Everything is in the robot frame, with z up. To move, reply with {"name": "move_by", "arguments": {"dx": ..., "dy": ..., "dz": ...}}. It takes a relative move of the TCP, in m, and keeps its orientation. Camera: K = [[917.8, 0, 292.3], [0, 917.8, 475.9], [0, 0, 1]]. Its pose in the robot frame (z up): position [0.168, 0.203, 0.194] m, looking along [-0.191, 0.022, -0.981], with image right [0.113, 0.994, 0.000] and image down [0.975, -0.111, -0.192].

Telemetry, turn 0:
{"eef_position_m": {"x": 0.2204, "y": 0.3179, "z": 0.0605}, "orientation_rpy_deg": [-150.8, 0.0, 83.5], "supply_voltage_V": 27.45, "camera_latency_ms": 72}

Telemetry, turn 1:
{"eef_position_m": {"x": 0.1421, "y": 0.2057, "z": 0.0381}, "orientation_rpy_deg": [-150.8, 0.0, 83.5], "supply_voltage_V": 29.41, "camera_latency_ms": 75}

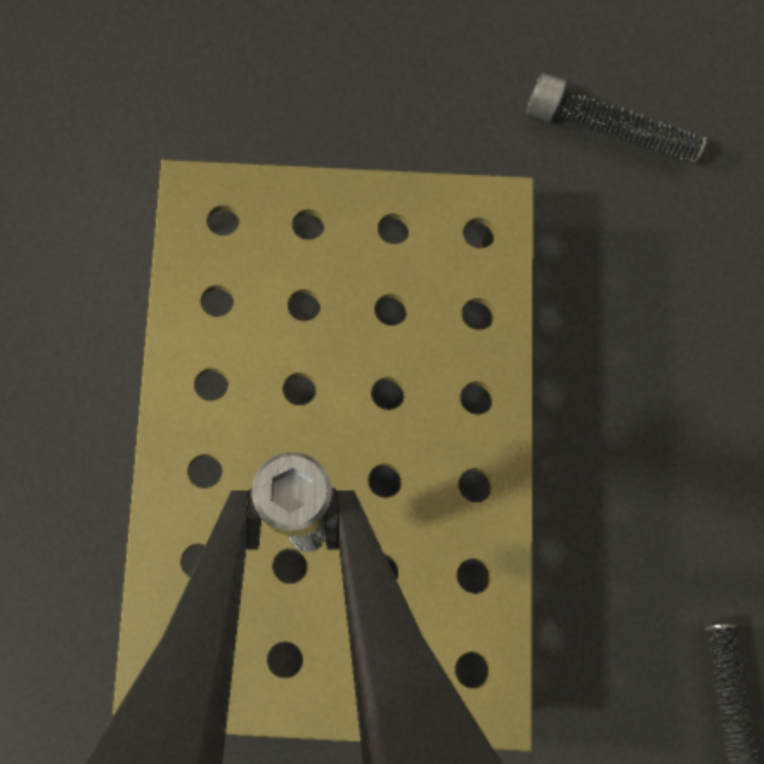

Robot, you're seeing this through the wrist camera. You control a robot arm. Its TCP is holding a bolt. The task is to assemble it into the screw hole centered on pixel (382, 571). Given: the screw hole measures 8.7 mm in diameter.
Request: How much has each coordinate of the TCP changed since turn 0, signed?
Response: {"x": -0.0783, "y": -0.1122, "z": -0.0224}

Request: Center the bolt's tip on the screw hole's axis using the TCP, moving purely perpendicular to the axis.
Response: {"name": "move_by", "arguments": {"dx": 0.0069, "dy": 0.0179, "dz": 0.0000}}
